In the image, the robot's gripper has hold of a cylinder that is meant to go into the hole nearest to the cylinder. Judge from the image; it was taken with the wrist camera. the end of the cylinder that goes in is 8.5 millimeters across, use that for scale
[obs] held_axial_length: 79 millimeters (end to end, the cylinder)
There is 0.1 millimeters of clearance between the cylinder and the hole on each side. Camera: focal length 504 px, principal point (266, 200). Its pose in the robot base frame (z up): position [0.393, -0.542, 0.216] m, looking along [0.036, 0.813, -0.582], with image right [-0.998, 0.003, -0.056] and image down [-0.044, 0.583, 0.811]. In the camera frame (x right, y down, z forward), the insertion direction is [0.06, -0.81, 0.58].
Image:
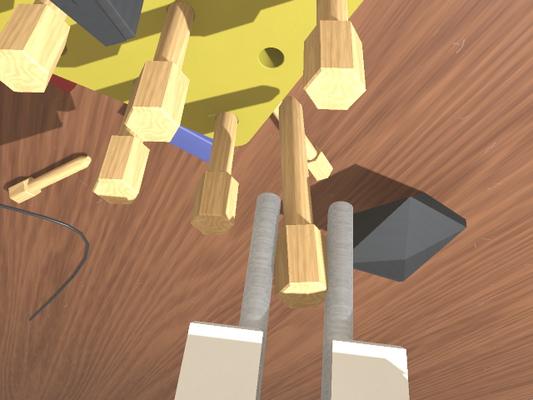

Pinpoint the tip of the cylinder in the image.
(289, 100)
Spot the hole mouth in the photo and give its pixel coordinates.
(271, 58)
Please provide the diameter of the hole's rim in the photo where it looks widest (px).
25 px
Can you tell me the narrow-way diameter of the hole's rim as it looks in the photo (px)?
20 px
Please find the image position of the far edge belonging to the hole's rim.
(270, 68)
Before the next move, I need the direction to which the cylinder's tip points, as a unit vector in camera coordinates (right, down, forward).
[-0.02, -0.77, 0.64]
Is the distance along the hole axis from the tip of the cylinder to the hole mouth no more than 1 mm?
no
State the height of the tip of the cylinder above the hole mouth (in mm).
7 mm
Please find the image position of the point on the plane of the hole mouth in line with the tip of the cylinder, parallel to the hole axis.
(290, 87)
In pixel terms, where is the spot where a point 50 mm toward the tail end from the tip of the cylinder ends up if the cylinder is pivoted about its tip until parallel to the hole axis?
(284, 215)
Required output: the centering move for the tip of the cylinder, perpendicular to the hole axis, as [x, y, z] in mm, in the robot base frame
[7.1, -12.7, 0.0]
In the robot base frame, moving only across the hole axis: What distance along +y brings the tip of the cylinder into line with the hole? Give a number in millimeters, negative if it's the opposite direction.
-13
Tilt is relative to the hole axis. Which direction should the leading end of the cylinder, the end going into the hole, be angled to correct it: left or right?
right
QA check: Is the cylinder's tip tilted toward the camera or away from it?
The tip is tilted 4° away from the camera.
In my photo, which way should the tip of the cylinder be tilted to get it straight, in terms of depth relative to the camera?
Toward the camera
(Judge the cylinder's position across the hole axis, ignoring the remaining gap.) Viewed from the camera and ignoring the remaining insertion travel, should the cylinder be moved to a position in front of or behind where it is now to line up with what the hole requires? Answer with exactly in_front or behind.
in_front
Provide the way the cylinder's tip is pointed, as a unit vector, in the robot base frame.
[0.07, 0.07, -0.99]
